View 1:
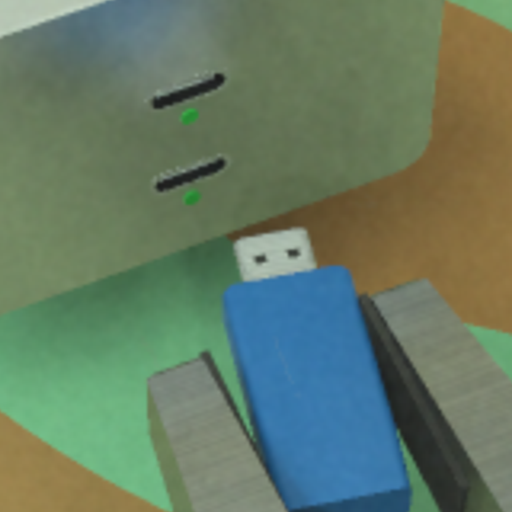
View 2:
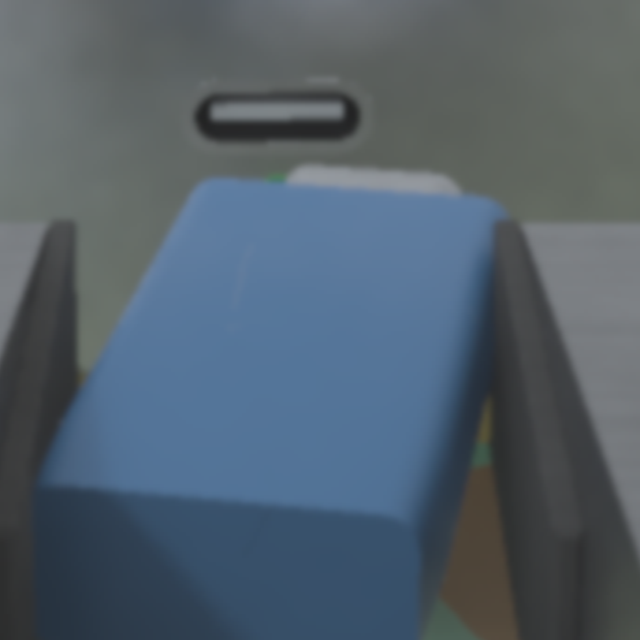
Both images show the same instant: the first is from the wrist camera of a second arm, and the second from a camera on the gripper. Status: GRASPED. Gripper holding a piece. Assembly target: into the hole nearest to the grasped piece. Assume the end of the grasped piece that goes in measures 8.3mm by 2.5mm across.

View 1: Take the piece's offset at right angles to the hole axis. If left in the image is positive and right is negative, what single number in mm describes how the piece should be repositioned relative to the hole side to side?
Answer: +4.5 mm

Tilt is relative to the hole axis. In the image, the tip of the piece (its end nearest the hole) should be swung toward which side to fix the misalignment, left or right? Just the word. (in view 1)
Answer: left

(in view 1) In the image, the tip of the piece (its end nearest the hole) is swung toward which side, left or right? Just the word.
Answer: right
